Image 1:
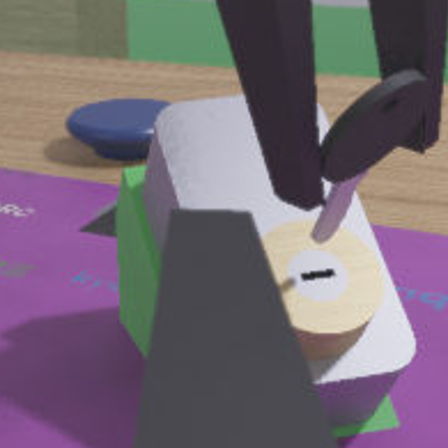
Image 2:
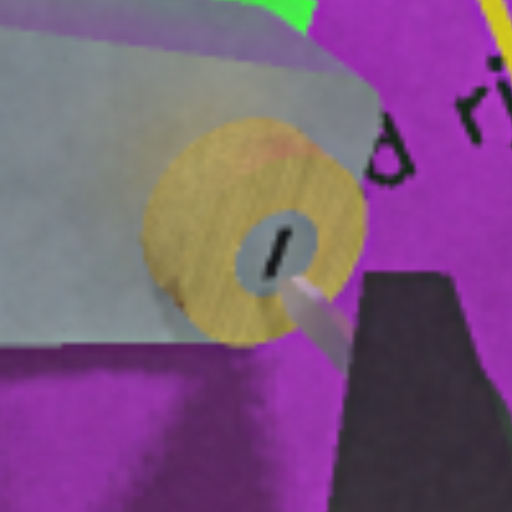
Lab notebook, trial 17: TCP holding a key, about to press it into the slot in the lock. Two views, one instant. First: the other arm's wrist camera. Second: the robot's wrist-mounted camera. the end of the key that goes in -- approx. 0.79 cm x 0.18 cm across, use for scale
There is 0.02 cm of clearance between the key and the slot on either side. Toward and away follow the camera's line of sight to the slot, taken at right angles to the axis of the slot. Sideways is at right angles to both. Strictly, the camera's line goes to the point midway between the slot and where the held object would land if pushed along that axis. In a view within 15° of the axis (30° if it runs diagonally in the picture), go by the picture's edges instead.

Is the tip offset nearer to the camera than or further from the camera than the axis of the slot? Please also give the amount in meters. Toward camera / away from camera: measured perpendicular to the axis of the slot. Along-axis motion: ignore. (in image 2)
0.0033 m nearer

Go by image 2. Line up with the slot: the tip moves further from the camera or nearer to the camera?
further

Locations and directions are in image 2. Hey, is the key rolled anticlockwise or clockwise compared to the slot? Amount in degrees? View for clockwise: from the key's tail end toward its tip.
21° anticlockwise

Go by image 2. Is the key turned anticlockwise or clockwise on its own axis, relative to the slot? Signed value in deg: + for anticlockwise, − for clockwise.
21
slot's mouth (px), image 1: [318, 275]
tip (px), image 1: [322, 239]
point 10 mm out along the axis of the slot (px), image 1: [329, 249]
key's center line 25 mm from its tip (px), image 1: [354, 169]
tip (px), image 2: [284, 283]
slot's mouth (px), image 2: [276, 254]
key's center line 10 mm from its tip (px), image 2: [323, 321]
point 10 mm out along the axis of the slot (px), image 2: [314, 290]
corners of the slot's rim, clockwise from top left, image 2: [279, 227], [292, 228], [274, 279], [261, 279]
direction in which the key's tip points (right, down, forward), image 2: [-0.53, -0.57, 0.63]
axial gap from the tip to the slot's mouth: 0.0082 m
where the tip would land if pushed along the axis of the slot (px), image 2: [254, 253]
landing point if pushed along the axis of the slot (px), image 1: [312, 260]

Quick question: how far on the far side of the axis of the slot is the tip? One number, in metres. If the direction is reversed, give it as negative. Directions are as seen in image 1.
0.0031

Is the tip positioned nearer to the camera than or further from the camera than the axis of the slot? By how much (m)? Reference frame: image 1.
0.0031 m further
